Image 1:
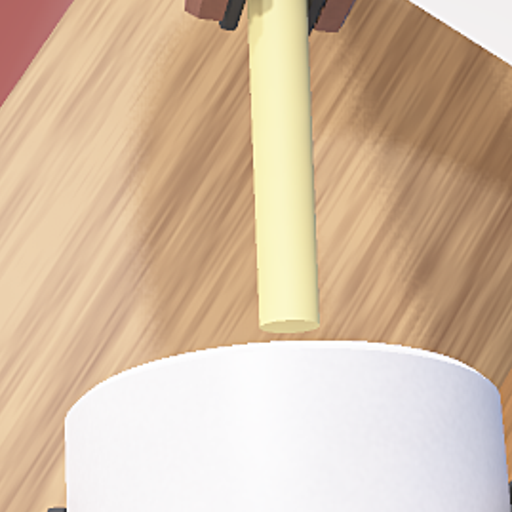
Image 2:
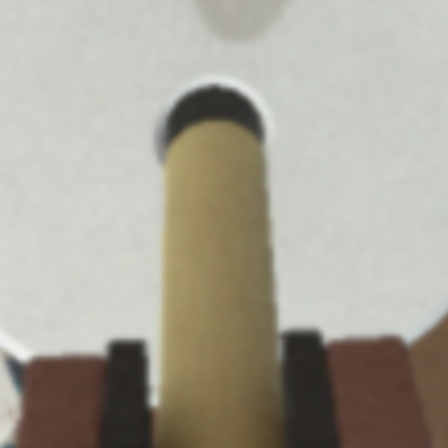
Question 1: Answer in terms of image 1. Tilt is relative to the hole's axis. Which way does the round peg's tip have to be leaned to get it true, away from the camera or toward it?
Toward

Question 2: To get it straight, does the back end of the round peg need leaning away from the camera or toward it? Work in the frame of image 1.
Away from the camera
